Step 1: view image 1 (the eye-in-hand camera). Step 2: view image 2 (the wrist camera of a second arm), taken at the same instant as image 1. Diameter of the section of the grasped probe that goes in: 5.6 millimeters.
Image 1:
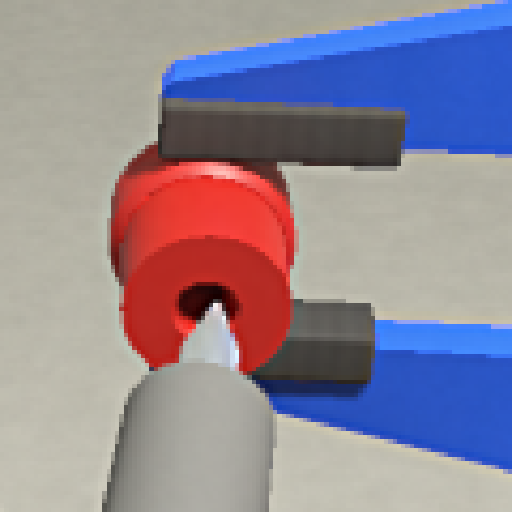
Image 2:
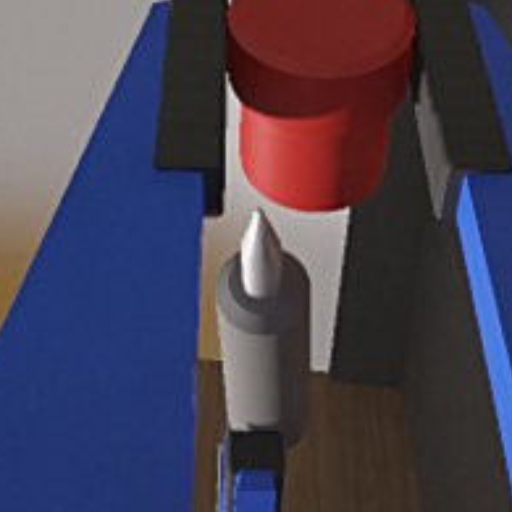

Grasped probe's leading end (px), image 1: [217, 306]
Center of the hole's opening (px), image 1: [206, 311]
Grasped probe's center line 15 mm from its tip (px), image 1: [203, 394]
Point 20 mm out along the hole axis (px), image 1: [212, 416]
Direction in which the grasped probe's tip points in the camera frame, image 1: [0.17, -0.61, 0.78]
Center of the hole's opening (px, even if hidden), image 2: [312, 155]
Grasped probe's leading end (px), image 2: [259, 210]
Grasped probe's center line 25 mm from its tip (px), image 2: [264, 308]
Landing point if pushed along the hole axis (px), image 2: [260, 157]
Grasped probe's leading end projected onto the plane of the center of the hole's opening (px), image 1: [213, 258]
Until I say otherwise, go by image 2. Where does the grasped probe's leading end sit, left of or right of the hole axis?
Left
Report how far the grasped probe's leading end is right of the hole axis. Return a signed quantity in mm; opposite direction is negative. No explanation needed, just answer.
-7
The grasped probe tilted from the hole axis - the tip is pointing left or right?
Left
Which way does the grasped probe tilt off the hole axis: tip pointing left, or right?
Left
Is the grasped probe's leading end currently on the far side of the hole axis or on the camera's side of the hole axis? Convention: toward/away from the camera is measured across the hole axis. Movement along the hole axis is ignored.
Camera's side
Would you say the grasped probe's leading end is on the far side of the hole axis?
No
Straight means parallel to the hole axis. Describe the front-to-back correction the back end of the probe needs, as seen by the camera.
Leaning toward the camera
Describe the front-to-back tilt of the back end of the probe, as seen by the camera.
Leaning away from the camera
